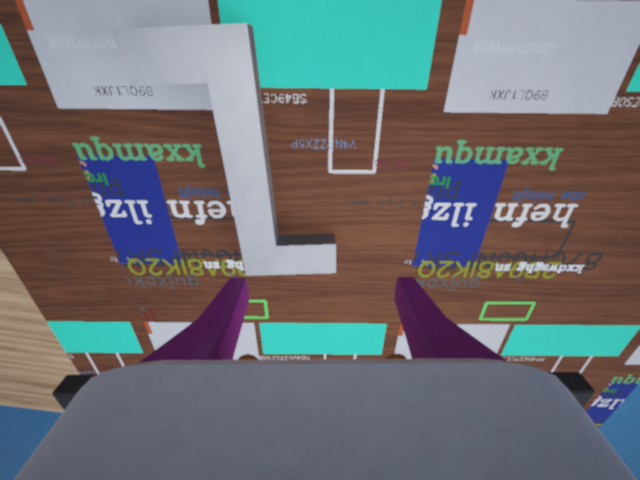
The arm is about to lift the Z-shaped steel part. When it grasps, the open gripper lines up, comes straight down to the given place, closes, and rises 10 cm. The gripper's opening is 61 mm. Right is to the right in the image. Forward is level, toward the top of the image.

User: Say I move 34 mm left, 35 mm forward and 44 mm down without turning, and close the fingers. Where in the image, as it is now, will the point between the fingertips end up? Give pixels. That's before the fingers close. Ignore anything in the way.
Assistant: (250, 173)

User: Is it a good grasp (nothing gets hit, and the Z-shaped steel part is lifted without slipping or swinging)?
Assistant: Yes

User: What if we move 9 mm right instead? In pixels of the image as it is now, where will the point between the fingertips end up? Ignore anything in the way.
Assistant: (342, 288)
